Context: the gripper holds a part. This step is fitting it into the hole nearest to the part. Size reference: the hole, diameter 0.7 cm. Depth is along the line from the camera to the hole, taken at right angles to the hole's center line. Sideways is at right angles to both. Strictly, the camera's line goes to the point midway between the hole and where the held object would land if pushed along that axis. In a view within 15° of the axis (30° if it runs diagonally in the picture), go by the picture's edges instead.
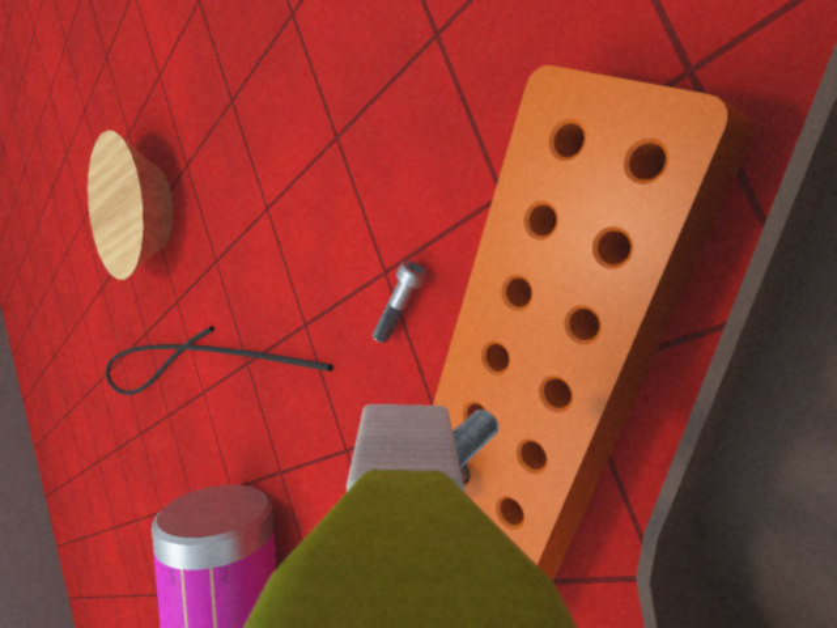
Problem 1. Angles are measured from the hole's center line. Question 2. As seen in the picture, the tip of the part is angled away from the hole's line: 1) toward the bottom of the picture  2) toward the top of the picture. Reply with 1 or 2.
2
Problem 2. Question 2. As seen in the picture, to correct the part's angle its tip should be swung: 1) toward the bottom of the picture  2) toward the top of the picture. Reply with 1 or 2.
1
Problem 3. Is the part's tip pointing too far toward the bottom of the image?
No
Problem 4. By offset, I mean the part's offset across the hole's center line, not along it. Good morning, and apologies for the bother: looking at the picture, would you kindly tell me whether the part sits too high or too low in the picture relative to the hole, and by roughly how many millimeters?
Too high, by 0.6 mm
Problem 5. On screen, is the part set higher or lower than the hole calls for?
higher
